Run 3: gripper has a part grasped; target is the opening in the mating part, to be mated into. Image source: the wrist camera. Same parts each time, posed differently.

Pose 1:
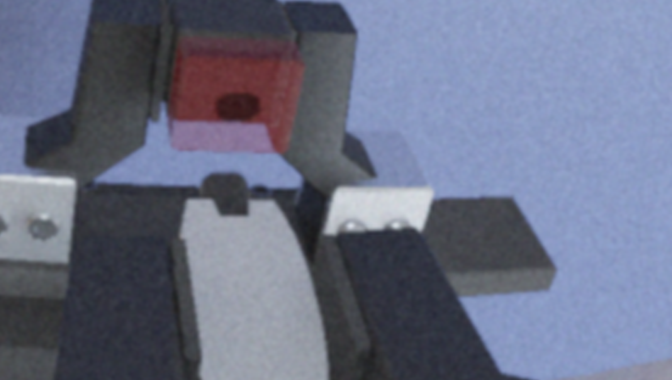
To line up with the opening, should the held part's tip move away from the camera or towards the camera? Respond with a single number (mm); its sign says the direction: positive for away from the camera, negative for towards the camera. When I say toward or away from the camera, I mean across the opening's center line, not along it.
1.8

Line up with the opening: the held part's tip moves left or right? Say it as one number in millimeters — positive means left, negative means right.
-4.0

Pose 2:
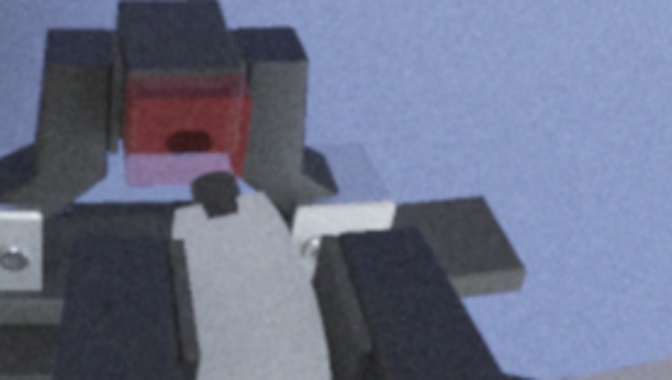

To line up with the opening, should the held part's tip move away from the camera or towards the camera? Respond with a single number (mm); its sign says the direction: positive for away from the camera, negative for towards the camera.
7.6

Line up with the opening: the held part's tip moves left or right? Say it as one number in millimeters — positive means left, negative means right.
2.1

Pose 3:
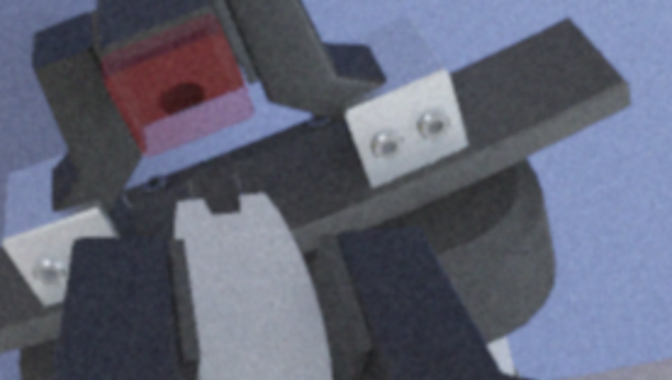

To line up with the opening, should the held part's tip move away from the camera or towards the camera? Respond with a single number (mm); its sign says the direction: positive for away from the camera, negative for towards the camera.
0.4

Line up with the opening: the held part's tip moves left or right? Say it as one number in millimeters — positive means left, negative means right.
1.8

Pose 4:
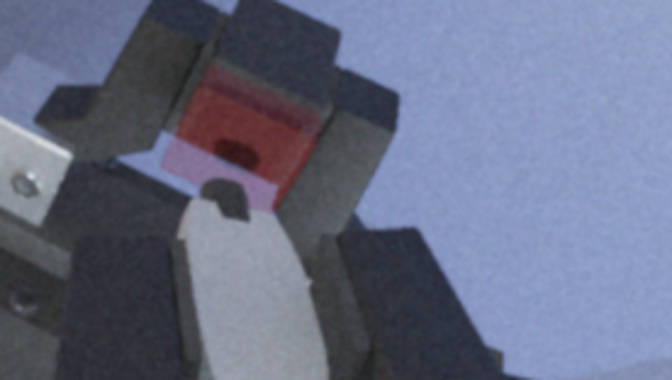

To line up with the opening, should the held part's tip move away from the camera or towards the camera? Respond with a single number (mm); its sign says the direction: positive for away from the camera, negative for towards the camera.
2.1

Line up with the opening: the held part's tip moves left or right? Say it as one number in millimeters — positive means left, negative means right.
0.1

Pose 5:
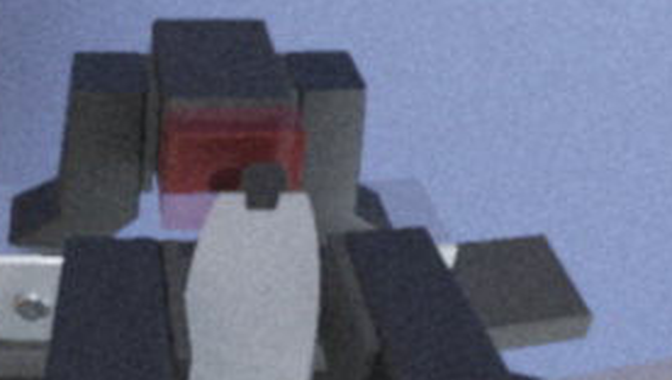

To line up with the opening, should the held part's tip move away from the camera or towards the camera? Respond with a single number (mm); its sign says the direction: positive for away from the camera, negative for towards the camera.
1.9

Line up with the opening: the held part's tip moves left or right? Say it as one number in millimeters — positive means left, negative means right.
4.1

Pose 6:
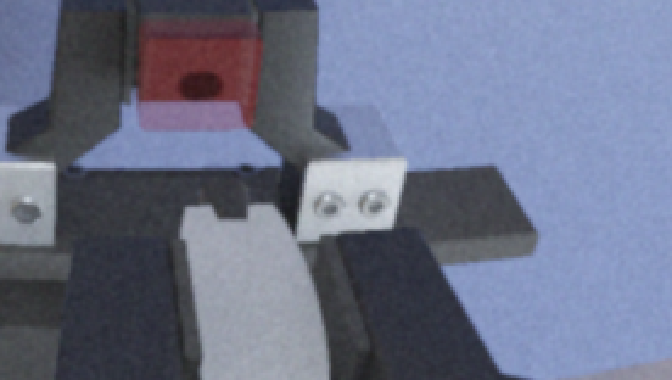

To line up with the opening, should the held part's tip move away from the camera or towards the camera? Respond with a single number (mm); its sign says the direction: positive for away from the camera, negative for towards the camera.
0.0

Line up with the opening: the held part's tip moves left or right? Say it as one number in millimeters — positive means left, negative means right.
0.0

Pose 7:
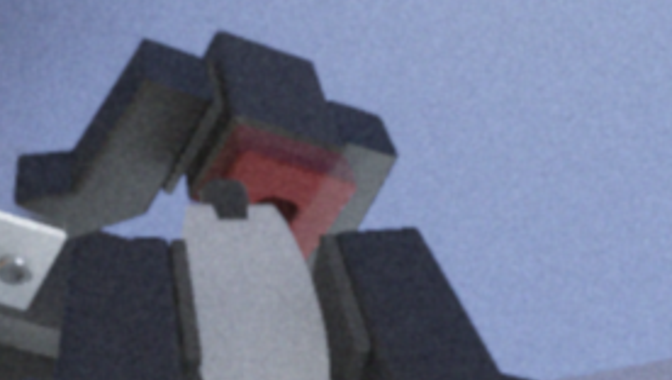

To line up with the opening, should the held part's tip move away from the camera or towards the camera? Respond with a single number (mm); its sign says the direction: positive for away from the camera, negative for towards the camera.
7.3

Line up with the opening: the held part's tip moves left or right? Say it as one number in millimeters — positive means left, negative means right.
-5.8

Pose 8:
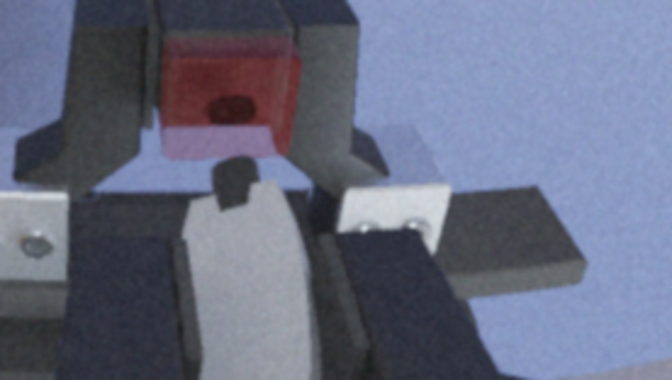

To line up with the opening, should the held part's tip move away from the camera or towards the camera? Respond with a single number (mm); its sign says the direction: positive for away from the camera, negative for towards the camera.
-1.4

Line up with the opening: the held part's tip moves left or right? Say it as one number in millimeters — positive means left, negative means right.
-1.4
